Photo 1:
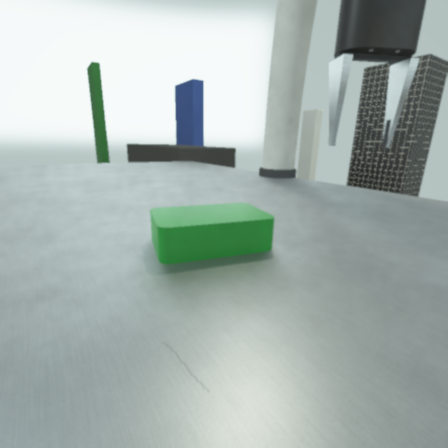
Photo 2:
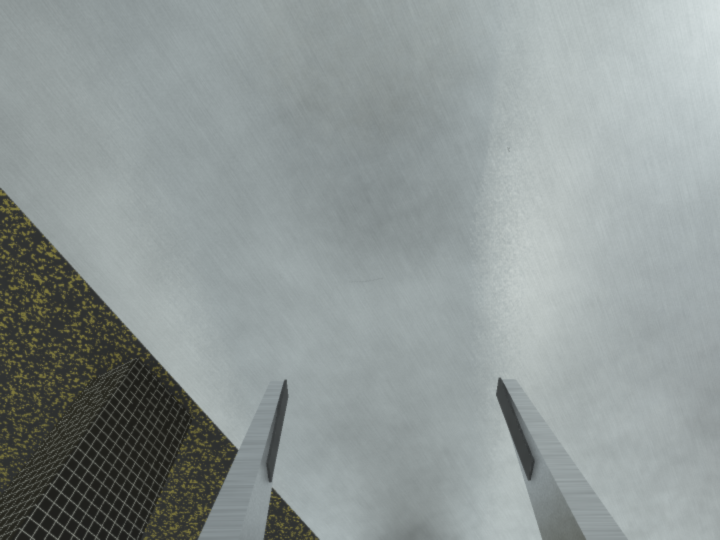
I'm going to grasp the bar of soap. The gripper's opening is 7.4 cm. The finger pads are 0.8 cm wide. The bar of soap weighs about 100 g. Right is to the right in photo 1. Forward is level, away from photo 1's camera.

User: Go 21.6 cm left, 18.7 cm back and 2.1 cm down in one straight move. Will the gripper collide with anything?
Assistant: No
